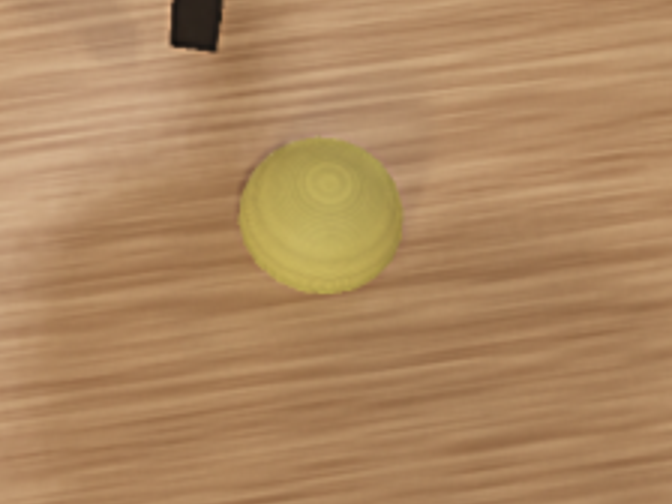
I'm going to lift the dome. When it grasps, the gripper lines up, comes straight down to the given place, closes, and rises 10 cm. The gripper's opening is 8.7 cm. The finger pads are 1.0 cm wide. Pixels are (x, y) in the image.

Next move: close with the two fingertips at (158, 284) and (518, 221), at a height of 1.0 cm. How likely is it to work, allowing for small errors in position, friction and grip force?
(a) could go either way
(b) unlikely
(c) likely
b
